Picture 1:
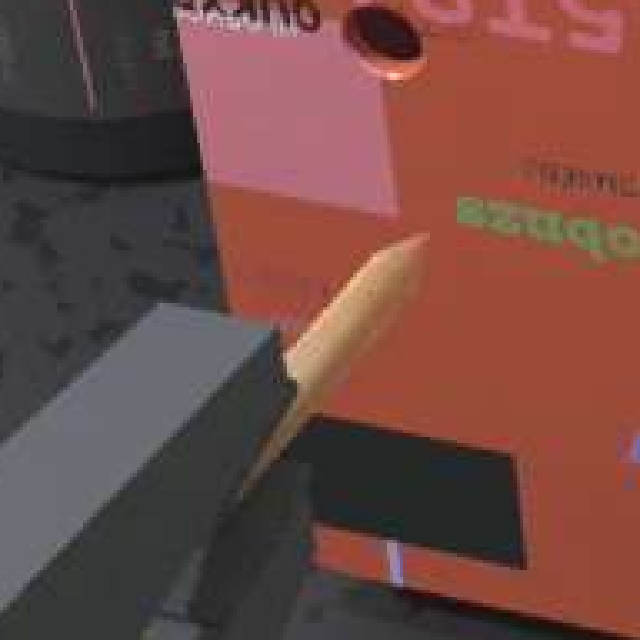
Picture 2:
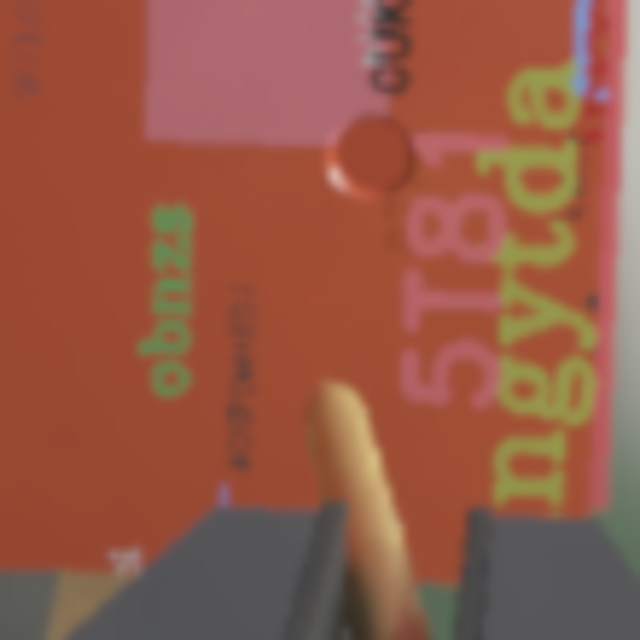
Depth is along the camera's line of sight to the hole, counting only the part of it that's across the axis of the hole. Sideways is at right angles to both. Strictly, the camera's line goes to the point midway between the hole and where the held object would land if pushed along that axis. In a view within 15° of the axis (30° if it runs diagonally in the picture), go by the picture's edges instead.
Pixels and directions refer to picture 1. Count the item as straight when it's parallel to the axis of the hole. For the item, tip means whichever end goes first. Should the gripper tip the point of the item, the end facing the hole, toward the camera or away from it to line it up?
Toward the camera
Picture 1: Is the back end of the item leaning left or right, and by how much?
Left, 6°
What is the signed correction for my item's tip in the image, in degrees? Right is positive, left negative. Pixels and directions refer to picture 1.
-6°
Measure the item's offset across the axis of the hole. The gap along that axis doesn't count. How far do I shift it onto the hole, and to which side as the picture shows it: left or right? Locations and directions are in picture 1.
10.5 mm to the left
